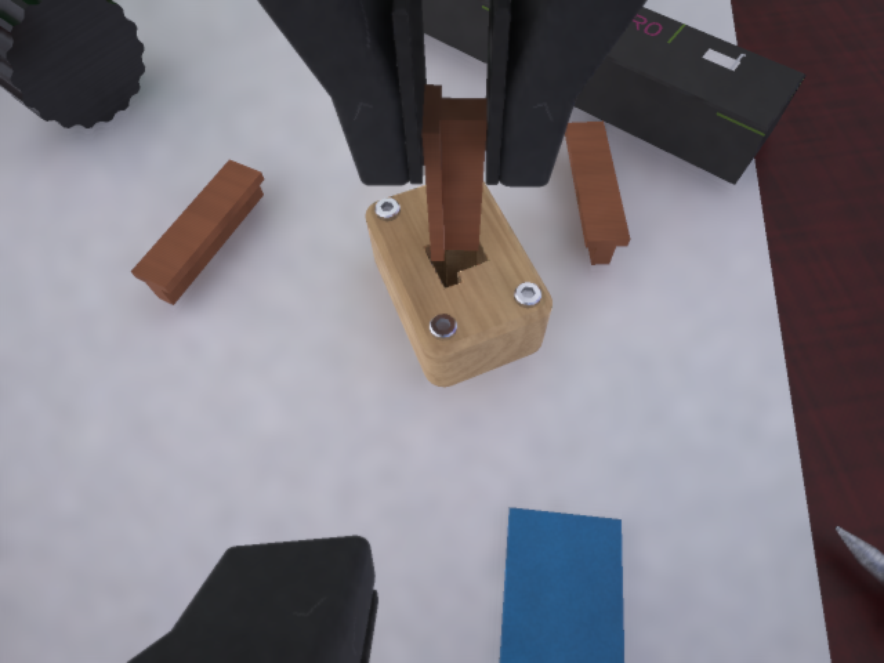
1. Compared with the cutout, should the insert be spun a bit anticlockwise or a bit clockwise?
anticlockwise
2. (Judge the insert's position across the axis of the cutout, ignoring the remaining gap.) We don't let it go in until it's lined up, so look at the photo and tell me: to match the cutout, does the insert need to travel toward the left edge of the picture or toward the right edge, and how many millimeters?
Toward the right edge, 0.7 mm
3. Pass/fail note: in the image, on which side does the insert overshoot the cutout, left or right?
Left
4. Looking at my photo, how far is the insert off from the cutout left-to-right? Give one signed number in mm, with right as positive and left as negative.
-0.7 mm
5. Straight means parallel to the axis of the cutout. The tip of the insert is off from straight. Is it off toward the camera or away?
away
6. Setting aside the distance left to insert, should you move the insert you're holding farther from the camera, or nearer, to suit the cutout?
Nearer
